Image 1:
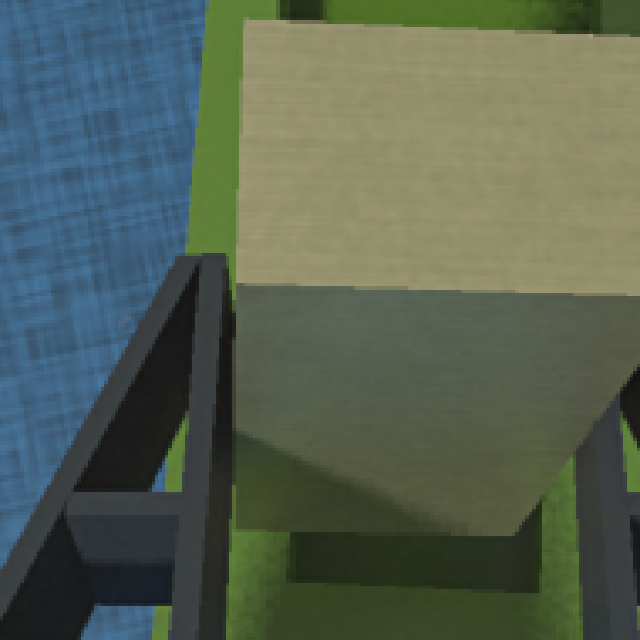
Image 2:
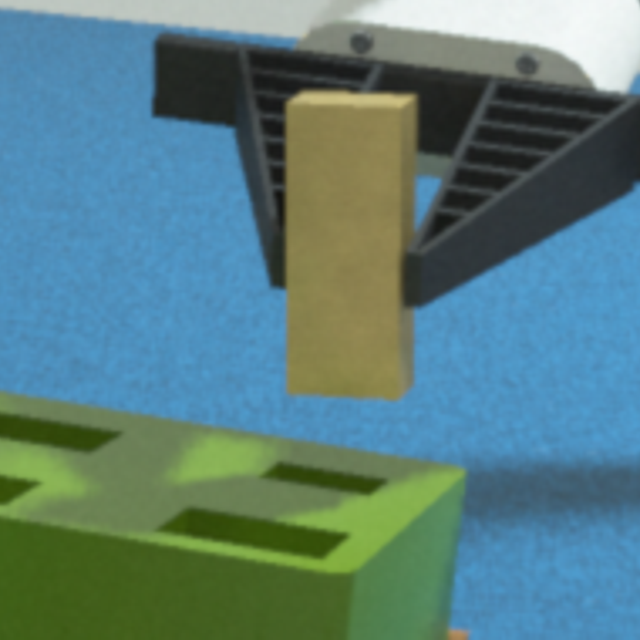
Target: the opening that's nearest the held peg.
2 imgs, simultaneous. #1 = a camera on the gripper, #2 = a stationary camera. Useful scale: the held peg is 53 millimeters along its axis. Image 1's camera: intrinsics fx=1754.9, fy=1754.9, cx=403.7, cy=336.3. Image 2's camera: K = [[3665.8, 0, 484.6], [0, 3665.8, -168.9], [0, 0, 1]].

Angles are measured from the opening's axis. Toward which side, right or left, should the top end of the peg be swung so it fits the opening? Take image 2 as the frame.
right

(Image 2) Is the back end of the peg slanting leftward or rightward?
It slants leftward.

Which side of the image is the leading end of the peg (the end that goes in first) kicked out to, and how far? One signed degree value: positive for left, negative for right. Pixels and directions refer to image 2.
-6°

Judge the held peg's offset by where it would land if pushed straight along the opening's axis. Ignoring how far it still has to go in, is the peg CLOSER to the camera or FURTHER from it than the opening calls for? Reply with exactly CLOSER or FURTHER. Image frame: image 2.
CLOSER

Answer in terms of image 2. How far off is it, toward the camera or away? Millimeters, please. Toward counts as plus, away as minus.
+1.9 mm

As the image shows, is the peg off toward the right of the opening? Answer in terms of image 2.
Yes
